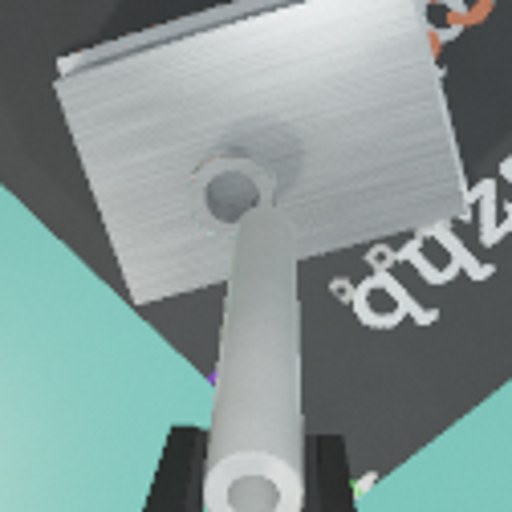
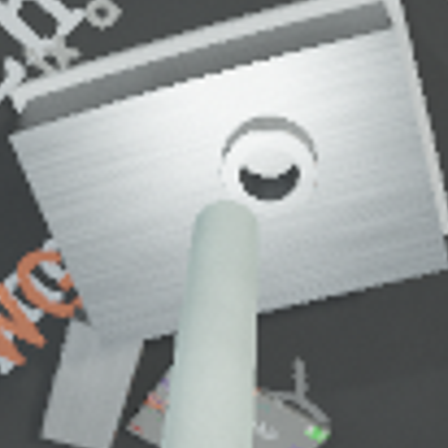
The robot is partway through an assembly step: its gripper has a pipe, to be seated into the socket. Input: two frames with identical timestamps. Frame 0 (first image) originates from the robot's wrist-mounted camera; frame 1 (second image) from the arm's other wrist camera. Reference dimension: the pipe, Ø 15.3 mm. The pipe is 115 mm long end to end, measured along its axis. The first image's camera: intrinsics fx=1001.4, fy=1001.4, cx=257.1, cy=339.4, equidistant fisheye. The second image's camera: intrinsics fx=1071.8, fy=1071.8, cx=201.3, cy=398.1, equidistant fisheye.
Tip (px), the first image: (264, 234)
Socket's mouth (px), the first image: (231, 197)
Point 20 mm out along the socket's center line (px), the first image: (227, 218)
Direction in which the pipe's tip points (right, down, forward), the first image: [0.02, -0.43, 0.90]
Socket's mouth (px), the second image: (269, 174)
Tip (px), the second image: (226, 230)
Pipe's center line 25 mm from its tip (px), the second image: (221, 284)
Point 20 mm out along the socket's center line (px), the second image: (270, 210)
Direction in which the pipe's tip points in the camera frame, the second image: [0.06, -0.58, 0.81]
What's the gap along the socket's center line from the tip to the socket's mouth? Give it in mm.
Can't tell exactly at this size: probably 15 to 44 mm. A closer look would help.
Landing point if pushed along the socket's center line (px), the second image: (229, 171)
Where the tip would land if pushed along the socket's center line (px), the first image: (267, 200)
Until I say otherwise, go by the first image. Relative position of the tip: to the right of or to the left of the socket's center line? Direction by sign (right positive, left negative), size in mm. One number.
10.1
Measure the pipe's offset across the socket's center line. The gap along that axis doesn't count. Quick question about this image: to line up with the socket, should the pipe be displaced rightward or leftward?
It should be displaced leftward.
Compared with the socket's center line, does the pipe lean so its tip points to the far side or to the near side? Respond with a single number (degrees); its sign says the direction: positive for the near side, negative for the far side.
2
